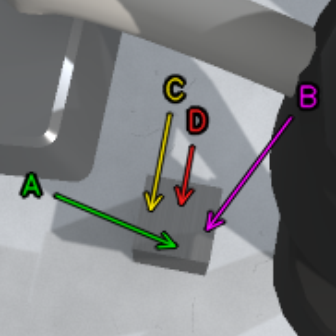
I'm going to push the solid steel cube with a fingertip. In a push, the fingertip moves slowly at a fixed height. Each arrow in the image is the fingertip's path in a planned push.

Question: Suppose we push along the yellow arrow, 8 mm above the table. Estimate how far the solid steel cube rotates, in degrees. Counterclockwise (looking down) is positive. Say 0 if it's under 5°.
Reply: 31
